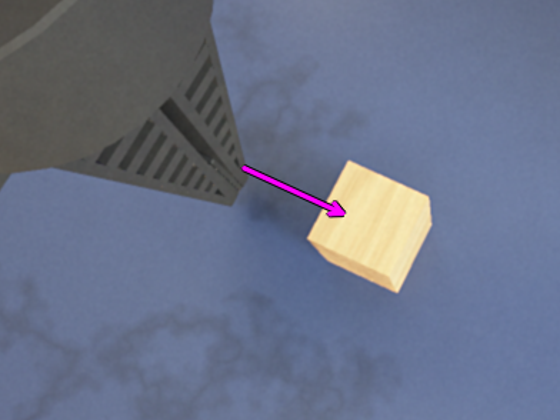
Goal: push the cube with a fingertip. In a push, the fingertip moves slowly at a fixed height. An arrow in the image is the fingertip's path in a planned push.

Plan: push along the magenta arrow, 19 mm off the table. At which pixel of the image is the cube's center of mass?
[374, 231]

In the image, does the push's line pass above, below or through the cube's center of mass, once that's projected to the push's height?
Through it

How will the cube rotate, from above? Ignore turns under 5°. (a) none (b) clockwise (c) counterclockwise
a
